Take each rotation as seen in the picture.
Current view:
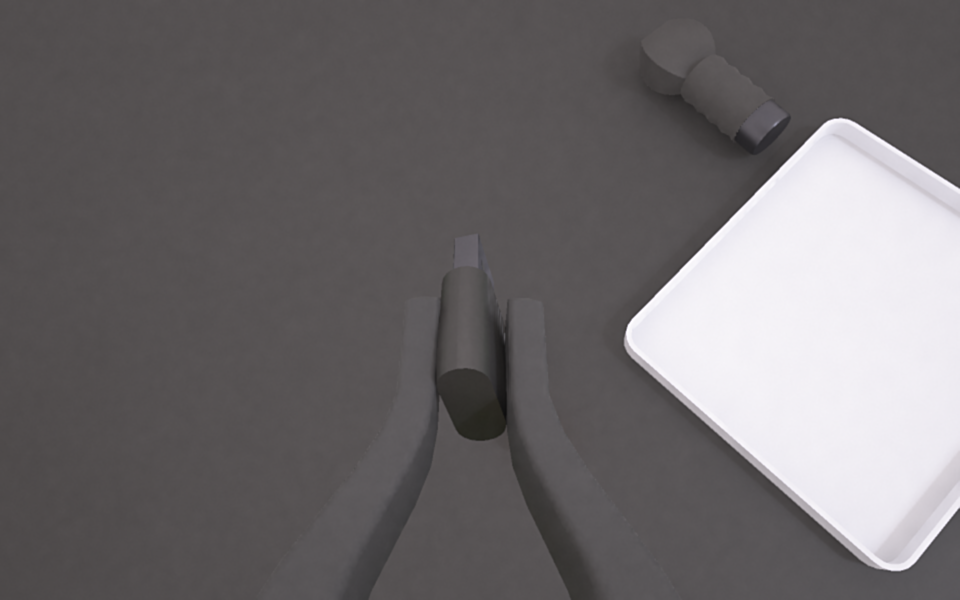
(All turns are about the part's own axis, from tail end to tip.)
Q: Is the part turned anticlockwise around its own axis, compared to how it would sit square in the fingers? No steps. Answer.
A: Yes
